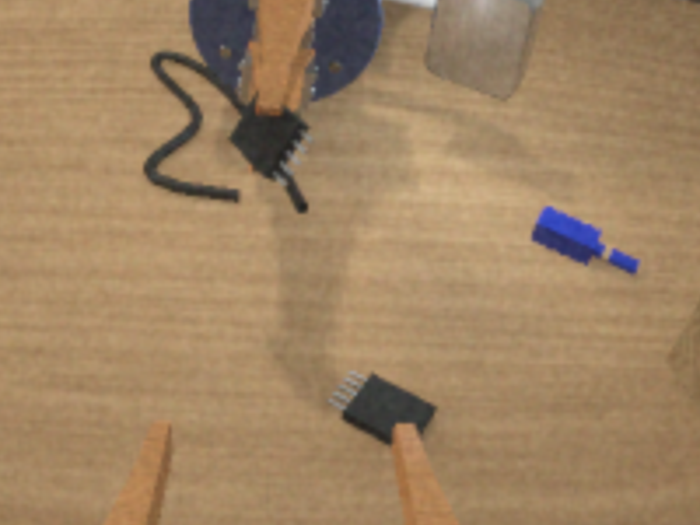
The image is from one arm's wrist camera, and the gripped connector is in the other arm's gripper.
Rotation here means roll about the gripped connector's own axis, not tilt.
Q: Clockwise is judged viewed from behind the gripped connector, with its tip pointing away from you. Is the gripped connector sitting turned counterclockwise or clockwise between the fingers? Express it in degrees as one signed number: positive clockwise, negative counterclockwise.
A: -30
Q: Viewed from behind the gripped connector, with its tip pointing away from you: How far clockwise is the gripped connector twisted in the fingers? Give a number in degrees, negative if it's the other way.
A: -30
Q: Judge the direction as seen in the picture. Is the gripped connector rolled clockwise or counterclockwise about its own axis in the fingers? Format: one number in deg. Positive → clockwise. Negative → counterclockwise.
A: 30
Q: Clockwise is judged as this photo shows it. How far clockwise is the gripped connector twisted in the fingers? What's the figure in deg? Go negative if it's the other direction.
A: 30
